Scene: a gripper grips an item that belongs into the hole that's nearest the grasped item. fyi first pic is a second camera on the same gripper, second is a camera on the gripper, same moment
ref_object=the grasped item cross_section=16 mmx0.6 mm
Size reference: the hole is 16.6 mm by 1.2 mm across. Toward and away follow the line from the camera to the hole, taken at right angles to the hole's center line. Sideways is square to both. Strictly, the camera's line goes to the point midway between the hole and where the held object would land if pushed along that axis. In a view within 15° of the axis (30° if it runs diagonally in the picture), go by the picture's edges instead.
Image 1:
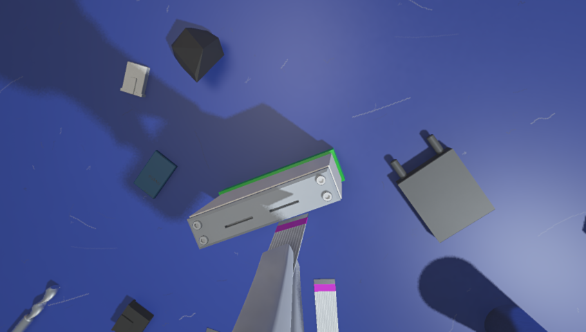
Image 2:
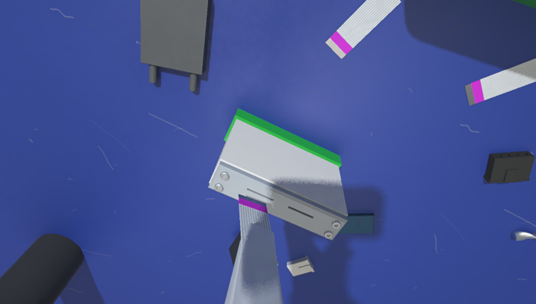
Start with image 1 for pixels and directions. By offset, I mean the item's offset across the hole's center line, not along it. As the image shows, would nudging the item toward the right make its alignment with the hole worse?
Yes

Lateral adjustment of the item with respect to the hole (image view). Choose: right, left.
Left

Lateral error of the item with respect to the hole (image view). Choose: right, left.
Right

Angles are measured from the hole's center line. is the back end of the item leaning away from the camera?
yes

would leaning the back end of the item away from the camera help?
no

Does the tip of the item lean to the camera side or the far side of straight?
It leans to the camera side, by 13°.
